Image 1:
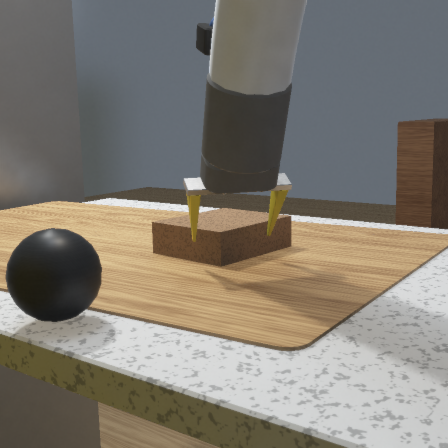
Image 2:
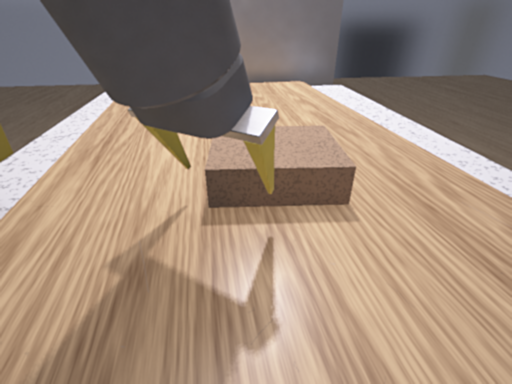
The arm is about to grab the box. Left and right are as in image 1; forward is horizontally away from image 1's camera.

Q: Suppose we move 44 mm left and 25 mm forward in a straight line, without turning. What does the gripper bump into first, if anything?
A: The box
